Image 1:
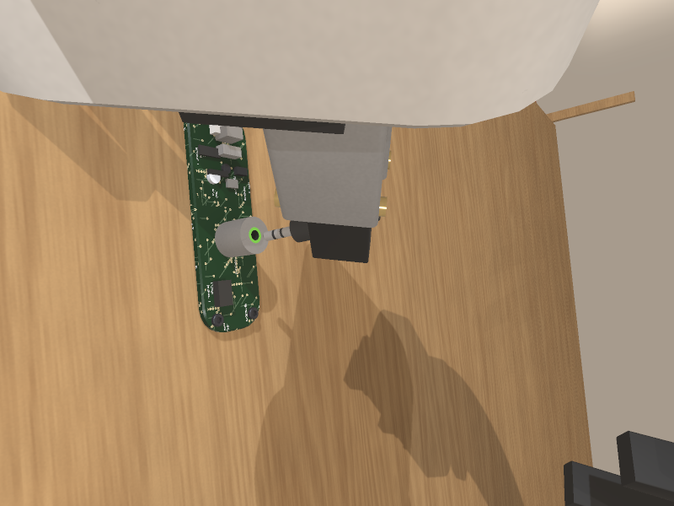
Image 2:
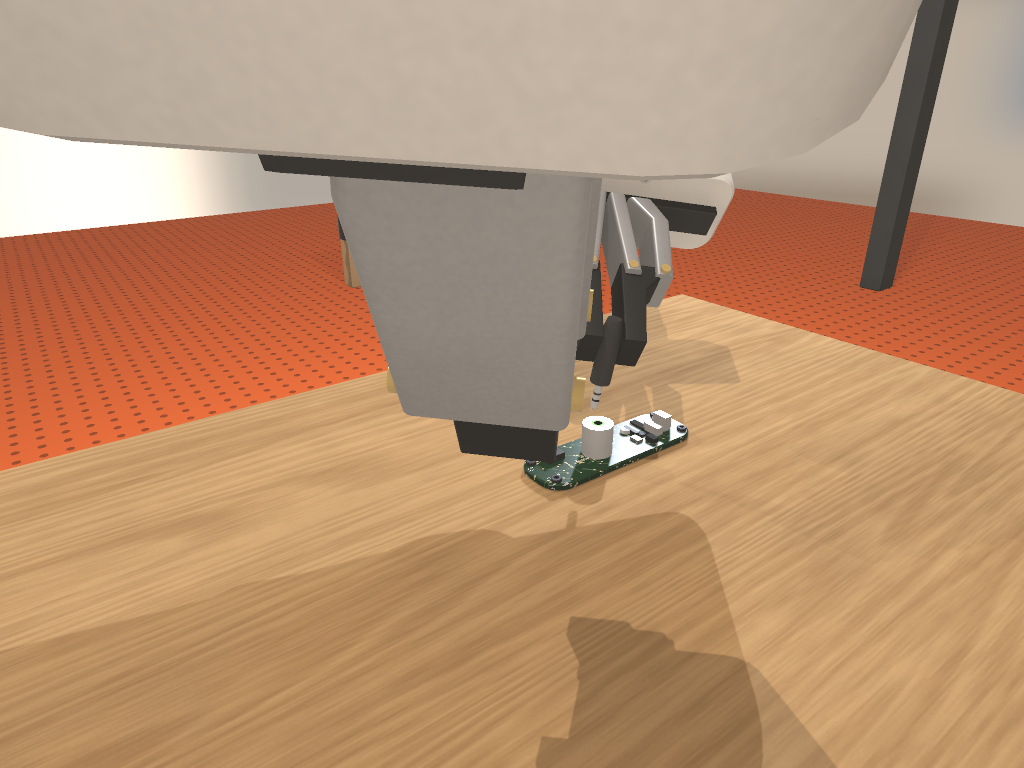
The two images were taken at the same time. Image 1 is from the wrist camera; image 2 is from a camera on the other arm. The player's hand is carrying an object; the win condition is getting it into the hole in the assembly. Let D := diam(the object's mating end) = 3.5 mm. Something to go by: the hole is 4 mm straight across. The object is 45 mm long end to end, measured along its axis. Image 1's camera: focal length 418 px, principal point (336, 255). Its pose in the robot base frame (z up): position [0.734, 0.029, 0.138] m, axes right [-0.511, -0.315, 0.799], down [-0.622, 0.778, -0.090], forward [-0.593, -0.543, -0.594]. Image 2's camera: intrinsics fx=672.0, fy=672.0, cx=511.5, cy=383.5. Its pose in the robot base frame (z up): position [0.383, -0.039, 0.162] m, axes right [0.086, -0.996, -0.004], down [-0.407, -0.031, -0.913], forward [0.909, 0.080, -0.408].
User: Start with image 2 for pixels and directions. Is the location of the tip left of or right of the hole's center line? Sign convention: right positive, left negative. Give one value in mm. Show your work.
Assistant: Tip at (593, 407), hole at (598, 423)
Gap along the axis ≈ 7.5 mm
Pushed straight in, it lands at (593, 422)
Its miss has a component of 5.1 px left
Scale that way ≈ 2.19 px/mm
Offset = 5.1 / 2.19 = 2.3 mm
So: -2.3

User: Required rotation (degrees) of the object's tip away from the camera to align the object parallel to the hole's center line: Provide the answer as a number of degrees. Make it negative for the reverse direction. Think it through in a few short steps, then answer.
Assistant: If it were straight, the object would be seen about 64° from end-on
It's seen about 60° from end-on
Its tail end leans 64 - 60 = 4° toward the camera, so its tip points away from the camera
So: -4

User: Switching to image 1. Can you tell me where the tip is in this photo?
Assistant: (265, 236)

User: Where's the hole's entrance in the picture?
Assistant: (255, 235)

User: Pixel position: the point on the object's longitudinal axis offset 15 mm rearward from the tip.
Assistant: (299, 229)

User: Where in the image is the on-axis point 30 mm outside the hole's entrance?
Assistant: (315, 224)

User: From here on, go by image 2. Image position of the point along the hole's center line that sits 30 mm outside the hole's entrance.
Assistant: (601, 362)

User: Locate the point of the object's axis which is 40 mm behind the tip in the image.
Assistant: (612, 328)

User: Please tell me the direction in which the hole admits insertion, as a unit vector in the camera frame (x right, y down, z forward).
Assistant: [0.00, 0.91, 0.41]

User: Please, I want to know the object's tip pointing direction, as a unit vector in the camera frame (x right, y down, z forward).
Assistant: [-0.14, 0.86, 0.49]

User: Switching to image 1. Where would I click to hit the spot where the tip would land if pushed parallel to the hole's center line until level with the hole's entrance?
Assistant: (251, 238)
